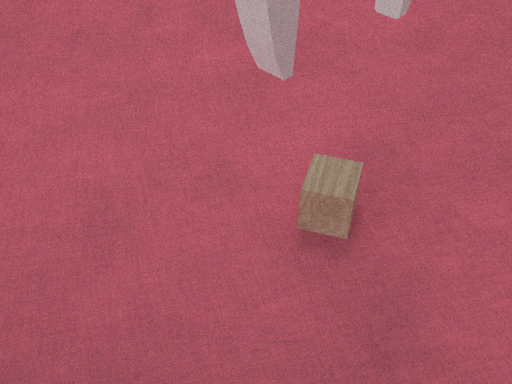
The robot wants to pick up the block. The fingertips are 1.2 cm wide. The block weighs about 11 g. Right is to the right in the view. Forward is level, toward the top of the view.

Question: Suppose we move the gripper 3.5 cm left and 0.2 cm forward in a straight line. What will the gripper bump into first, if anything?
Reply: Nothing
